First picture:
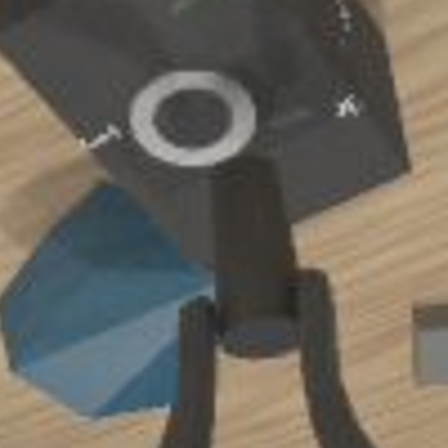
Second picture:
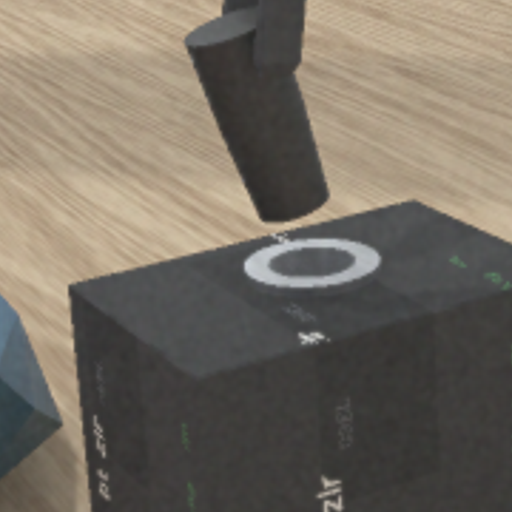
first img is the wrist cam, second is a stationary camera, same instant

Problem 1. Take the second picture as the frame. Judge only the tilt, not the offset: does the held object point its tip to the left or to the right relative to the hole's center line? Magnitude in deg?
right, 15.0°
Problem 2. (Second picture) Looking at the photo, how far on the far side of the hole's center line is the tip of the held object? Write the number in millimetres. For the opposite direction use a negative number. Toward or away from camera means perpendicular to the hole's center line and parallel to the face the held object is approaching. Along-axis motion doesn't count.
-6.7
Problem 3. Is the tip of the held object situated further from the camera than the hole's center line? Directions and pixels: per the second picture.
no
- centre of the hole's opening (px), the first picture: (193,119)
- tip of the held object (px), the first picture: (243,173)
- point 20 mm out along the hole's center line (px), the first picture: (195,217)
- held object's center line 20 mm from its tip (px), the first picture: (260,304)
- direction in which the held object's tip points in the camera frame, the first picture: [-0.08, -0.79, 0.61]
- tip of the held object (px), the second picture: (294,205)
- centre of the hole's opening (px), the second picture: (311,262)
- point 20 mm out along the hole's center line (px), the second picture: (302,115)
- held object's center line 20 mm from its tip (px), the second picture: (242,62)
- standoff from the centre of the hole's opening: 10.1 mm
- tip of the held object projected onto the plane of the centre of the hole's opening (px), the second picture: (299,281)
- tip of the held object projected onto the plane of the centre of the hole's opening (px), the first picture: (240,125)
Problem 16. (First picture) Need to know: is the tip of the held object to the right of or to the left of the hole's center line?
right
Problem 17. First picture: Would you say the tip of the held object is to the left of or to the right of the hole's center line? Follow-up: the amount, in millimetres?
right, 6.7 mm
